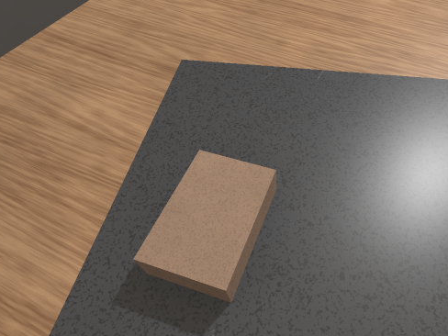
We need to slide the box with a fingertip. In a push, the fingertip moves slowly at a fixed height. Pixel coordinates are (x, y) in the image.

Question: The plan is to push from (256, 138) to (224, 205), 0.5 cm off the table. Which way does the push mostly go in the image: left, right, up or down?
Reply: down

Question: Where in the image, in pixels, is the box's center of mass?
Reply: (213, 219)

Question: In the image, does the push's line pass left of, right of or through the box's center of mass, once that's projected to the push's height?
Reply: Through it

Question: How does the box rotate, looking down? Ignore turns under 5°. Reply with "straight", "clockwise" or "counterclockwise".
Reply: straight
